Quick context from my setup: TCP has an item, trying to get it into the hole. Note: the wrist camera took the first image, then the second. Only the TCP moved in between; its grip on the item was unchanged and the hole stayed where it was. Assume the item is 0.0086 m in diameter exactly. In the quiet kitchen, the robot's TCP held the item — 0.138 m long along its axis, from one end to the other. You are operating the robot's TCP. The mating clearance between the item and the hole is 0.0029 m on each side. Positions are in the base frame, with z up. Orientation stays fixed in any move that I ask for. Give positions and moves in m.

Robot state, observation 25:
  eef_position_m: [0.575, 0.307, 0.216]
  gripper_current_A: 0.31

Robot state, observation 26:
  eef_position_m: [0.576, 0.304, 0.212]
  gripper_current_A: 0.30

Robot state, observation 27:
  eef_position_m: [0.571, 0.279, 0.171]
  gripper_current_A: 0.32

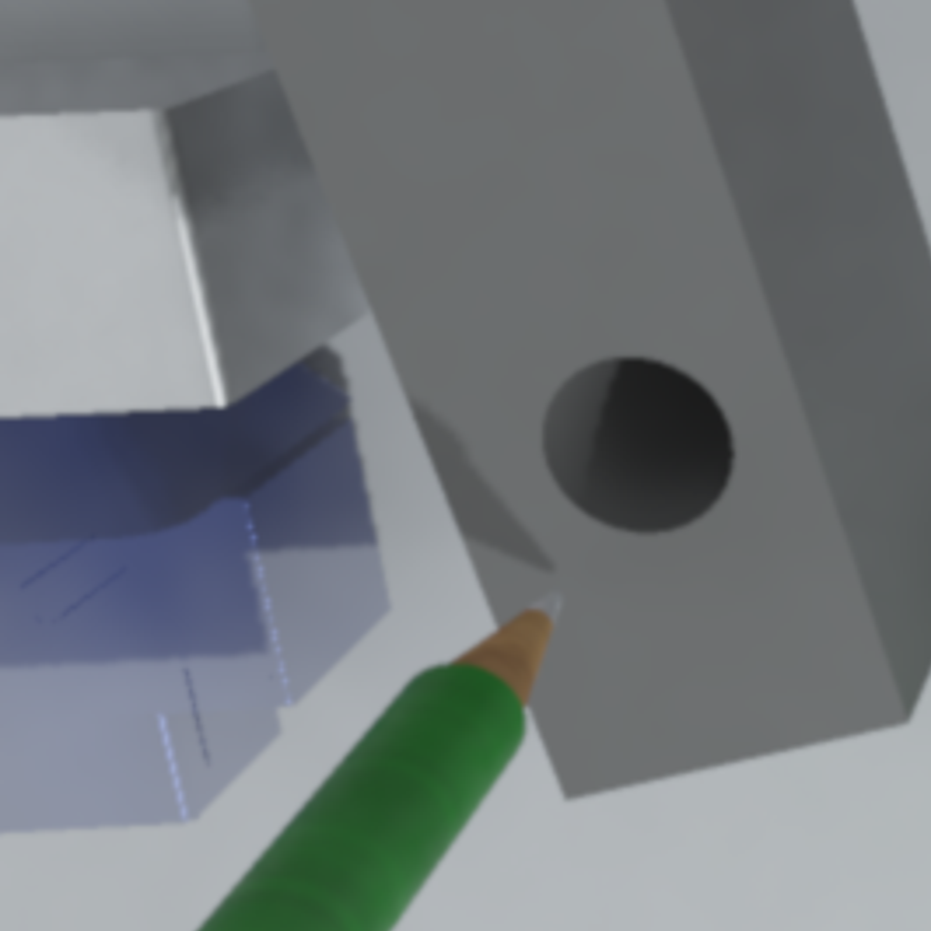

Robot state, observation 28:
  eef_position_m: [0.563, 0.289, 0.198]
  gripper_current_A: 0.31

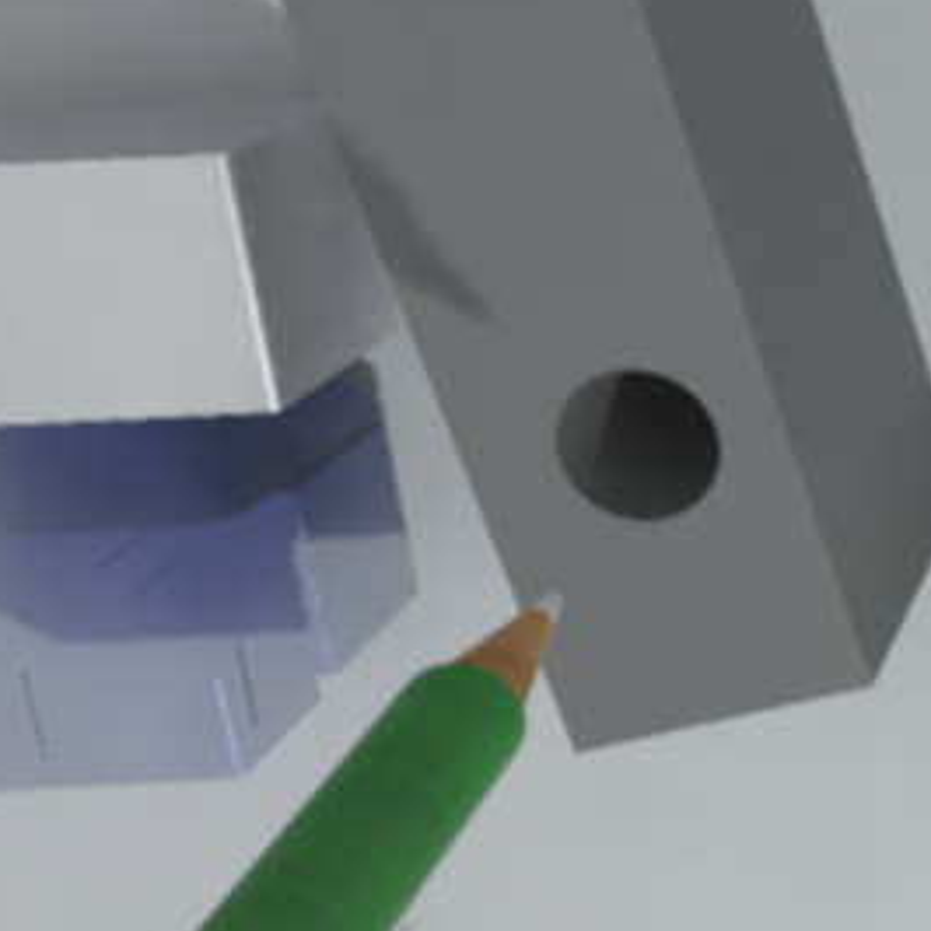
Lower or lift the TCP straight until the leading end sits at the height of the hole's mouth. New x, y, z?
[0.563, 0.289, 0.169]
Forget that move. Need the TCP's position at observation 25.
[0.575, 0.307, 0.216]
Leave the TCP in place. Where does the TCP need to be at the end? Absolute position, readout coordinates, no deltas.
[0.563, 0.289, 0.198]
